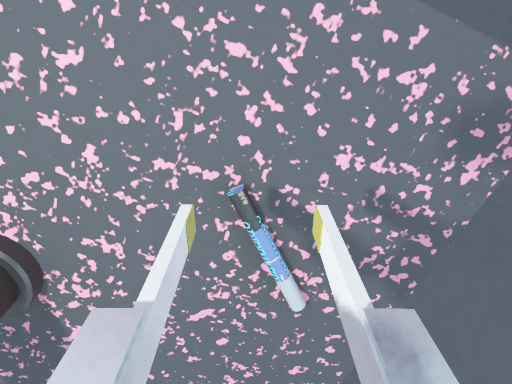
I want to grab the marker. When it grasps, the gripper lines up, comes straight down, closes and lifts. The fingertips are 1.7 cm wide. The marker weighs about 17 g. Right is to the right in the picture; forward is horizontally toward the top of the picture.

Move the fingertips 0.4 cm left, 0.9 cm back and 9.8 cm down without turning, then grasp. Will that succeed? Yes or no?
No

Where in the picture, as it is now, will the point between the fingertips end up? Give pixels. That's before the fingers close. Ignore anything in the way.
(250, 168)

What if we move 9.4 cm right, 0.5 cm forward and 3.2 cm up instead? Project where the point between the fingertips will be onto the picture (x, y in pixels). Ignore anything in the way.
(470, 245)

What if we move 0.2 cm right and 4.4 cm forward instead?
(258, 137)

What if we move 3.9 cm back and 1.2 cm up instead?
(254, 291)

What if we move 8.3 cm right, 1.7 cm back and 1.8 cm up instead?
(419, 265)
